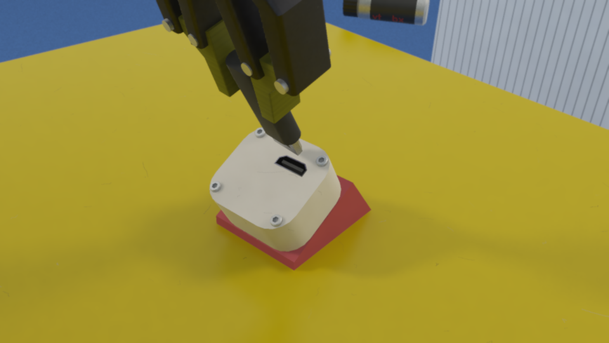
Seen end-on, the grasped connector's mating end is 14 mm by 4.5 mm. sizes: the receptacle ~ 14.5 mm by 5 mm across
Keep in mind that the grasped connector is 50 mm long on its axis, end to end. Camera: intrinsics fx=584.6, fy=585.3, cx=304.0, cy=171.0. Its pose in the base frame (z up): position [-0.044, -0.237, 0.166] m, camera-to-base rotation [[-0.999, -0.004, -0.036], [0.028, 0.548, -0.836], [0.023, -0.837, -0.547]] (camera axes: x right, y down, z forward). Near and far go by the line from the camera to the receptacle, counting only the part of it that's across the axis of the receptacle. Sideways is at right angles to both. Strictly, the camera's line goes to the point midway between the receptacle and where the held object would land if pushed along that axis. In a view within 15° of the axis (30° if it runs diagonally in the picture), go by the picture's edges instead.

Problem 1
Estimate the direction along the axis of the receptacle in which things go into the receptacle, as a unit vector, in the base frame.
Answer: [-0.31, -0.35, -0.88]
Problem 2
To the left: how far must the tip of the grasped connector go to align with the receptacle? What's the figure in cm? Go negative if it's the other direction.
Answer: 0.31
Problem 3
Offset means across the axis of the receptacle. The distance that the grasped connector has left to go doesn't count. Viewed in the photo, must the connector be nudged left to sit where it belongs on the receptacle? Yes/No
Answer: Yes
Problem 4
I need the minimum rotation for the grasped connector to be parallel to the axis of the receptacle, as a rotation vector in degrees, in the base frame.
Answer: [2, 0, -1]
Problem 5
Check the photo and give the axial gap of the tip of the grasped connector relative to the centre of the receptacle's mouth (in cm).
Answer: 0.81 cm
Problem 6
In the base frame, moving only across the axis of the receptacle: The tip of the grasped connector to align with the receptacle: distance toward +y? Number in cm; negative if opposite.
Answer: 0.37
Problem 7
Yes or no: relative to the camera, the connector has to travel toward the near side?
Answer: Yes
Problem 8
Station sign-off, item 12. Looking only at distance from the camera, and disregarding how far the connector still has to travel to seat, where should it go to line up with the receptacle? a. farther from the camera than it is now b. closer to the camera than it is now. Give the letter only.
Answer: b
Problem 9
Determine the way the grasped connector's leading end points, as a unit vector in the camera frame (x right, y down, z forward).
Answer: [0.28, 0.52, 0.81]
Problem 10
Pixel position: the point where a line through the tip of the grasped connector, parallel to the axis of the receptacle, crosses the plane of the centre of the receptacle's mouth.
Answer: (295, 156)
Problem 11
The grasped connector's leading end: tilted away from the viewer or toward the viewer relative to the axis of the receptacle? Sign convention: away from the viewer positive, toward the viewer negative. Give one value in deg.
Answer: 2.0
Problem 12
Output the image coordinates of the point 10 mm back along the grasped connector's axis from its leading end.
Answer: (282, 130)
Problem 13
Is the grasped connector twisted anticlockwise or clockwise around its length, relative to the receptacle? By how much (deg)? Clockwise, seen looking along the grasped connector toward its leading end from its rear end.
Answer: clockwise, 5.7 degrees
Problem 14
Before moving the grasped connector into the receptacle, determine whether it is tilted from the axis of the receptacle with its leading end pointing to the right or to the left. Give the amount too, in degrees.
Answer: right, 0.9 degrees
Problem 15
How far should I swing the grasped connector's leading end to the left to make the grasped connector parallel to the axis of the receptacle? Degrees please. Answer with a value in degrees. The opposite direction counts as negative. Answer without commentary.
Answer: 0.9
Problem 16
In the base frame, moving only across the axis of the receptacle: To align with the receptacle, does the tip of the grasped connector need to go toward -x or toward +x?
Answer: +x
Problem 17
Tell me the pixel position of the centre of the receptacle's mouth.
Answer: (291, 164)
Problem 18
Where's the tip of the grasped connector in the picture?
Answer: (289, 144)
